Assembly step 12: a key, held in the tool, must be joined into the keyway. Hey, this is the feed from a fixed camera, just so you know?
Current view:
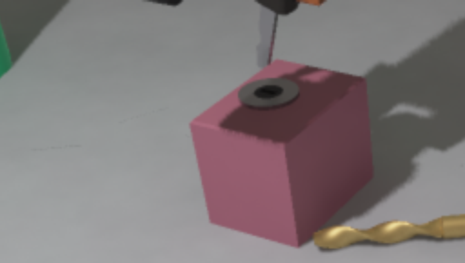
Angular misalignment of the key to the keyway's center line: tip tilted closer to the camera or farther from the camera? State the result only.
Farther

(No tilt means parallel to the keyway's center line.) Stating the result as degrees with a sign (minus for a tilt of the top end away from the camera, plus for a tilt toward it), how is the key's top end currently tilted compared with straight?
+7°

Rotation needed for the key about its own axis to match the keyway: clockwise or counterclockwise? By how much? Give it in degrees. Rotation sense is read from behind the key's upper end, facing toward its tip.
Unclear from this view: probably between 32° clockwise and 18° counterclockwise. A closer look or another angle would help.

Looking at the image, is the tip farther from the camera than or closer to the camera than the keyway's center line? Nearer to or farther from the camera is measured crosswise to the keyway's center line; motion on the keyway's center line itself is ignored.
Farther

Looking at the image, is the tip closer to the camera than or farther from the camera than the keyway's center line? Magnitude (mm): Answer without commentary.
Farther, 10.6 mm

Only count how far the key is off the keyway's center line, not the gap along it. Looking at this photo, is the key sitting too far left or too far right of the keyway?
It's sitting too far left.

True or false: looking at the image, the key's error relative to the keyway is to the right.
False
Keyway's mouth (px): (268, 91)
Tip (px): (261, 66)
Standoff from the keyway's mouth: 8.0 mm
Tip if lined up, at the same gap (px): (266, 75)
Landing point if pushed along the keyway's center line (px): (263, 82)
